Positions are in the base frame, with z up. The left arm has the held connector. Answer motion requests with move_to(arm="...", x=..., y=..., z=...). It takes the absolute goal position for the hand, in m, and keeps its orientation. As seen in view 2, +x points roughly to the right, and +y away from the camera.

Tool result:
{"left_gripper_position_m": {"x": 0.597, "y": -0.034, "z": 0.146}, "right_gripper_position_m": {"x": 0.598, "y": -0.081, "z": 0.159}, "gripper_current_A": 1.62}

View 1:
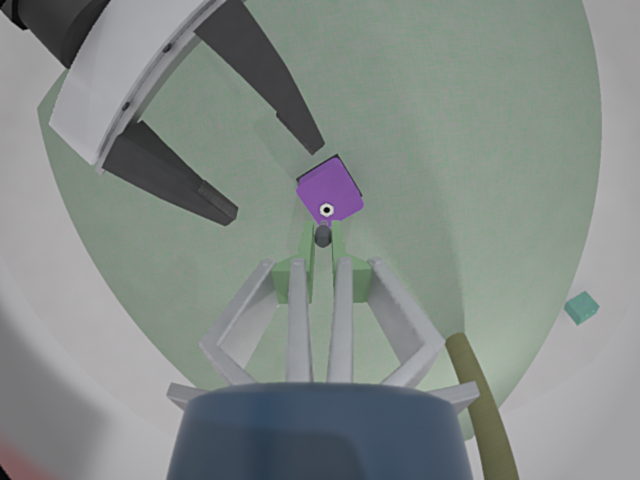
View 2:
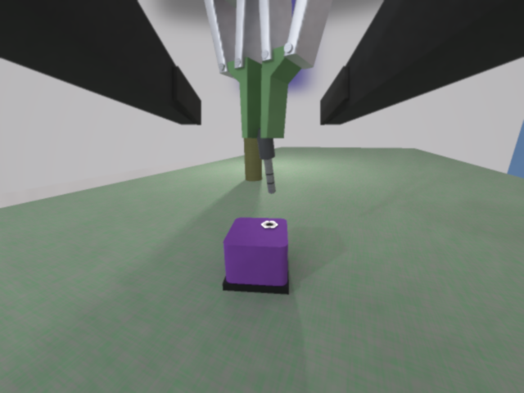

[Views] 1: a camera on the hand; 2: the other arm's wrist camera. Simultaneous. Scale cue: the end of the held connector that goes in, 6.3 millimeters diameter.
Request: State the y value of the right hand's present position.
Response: -0.081
